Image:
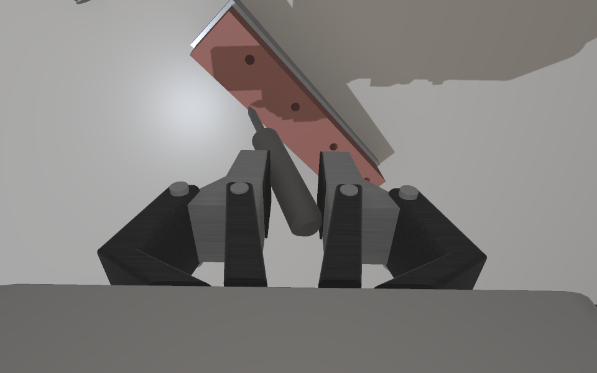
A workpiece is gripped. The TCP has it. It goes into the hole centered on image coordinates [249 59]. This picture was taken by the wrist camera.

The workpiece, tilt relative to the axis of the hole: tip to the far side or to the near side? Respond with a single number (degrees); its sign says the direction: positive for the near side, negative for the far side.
7.4
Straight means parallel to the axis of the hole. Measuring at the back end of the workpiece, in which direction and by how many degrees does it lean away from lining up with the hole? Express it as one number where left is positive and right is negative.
-15.6°
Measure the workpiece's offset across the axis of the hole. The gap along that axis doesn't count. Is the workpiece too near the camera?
No
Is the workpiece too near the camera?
No
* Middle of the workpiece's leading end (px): (248, 106)
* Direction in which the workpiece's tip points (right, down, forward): [-0.34, -0.65, 0.67]
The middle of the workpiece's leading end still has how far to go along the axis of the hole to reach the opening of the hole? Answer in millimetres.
Hard to tell from nearly end-on: probably 0 to 10 mm. A side view would help.
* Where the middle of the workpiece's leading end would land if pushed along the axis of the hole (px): (249, 105)
